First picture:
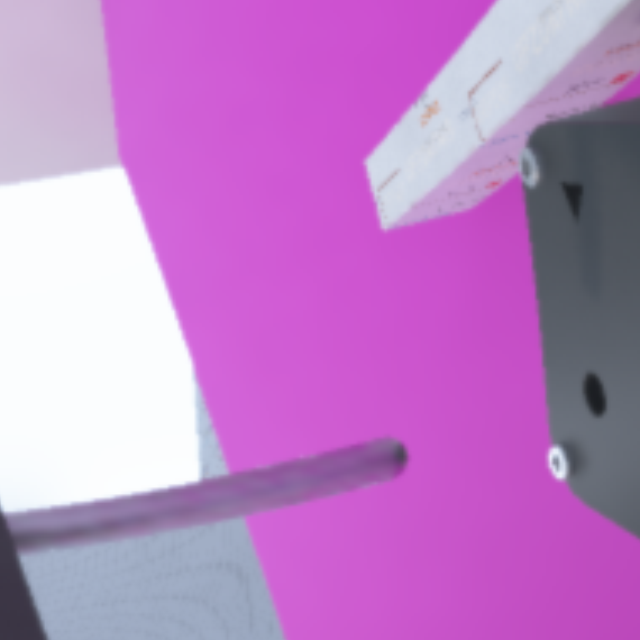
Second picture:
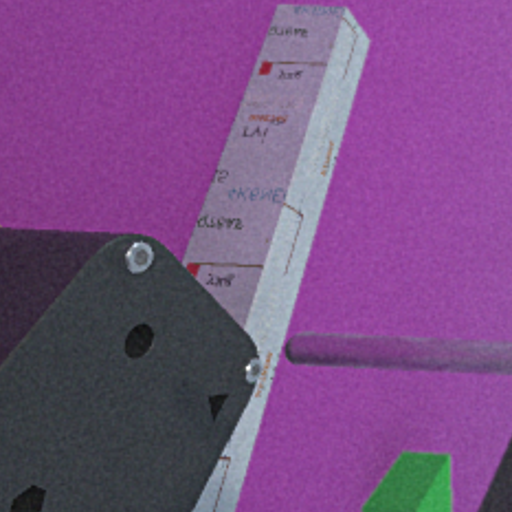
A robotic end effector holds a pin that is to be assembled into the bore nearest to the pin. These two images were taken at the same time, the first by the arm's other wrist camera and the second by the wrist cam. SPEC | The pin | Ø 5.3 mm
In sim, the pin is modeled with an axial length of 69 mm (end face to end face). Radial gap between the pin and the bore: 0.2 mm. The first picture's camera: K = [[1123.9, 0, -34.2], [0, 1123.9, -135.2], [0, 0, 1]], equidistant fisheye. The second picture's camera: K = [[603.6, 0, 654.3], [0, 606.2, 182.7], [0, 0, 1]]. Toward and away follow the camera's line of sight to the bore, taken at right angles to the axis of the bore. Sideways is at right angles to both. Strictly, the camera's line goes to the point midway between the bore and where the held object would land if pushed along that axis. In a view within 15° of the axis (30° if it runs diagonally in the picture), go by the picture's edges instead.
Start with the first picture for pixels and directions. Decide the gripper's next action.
It's lined up and straight, so guide it straight in.
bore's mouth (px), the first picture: (594, 395)
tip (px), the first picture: (406, 453)
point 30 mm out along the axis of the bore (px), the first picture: (364, 464)
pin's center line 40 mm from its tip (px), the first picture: (60, 527)
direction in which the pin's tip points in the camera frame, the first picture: [0.99, -0.15, 0.00]
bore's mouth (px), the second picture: (140, 341)
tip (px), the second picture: (287, 348)
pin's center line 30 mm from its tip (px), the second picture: (466, 356)
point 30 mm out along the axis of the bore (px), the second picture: (318, 349)
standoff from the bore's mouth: 24.8 mm
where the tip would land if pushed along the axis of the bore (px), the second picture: (140, 341)
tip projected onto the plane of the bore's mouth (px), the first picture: (594, 394)
